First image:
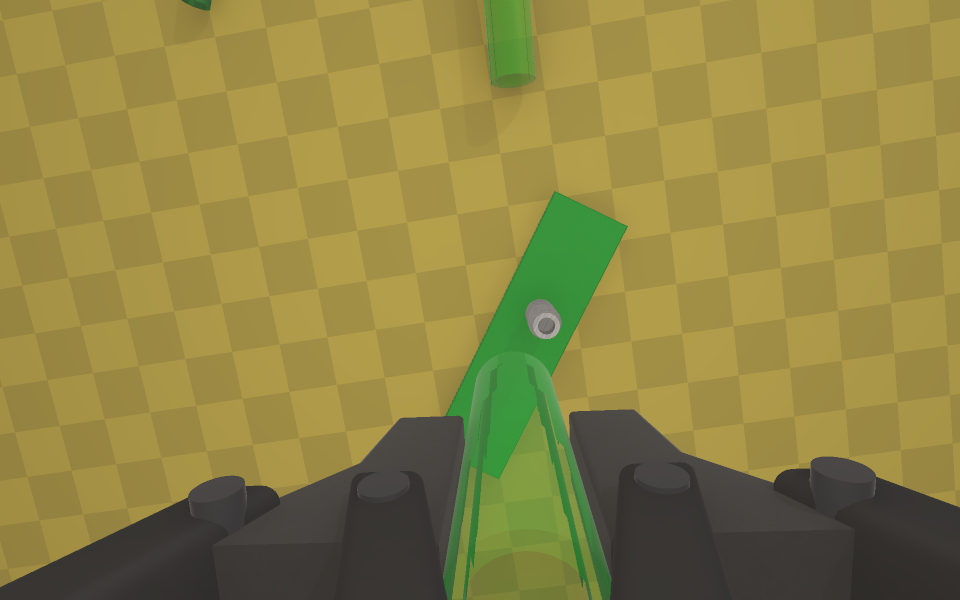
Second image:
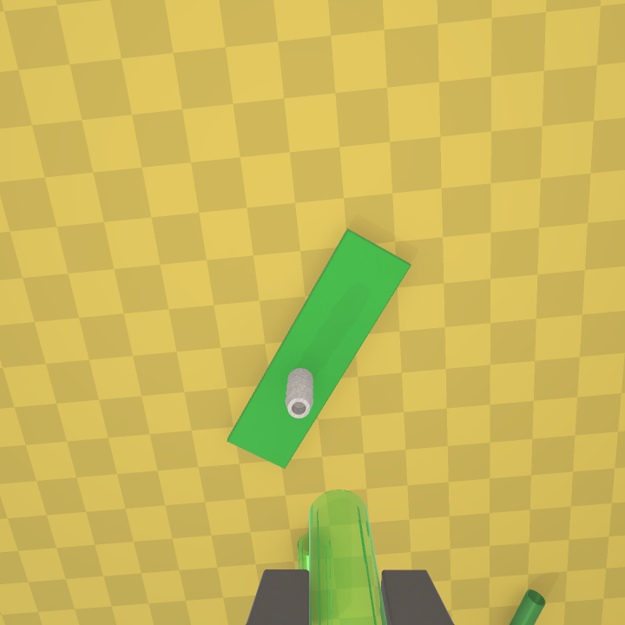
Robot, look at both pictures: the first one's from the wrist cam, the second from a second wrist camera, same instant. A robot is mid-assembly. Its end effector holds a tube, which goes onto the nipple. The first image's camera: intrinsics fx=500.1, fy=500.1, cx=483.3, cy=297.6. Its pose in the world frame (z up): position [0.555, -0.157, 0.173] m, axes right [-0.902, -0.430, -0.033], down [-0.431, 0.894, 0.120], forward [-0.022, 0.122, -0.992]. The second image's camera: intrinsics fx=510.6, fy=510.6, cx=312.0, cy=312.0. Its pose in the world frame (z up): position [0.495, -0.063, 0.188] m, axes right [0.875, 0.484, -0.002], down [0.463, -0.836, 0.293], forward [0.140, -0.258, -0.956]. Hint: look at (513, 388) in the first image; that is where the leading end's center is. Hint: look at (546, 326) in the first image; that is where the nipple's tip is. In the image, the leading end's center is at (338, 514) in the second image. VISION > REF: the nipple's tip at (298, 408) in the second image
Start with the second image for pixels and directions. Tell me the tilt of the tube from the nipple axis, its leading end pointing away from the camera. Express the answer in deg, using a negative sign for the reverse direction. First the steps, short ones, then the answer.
If it were straight, the tube would be seen about 39° from end-on
It's seen about 36° from end-on
Its tail end leans 39 - 36 = 3° towards the camera, so its leading end points away from the camera
Answer: 3
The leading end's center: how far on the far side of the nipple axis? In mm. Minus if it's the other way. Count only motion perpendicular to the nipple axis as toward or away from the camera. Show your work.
Leading end at (338, 514), nipple at (298, 408)
Gap along the axis ≈ 56.4 mm
Pushed straight on, it lands at (330, 405)
Its miss has a component of 2.3 px towards the camera
Scale that way ≈ 2.58 px/mm
Offset = 2.3 / 2.58 = 0.9 mm
Answer: -0.9
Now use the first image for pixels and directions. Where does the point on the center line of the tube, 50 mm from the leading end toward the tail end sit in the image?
(526, 589)
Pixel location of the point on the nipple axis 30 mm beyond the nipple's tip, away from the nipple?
(558, 348)
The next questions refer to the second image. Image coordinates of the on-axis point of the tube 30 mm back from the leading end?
(347, 617)
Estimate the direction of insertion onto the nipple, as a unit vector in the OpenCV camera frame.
[0.00, -0.29, 0.96]
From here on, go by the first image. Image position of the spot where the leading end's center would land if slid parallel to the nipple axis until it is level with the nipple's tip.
(508, 331)
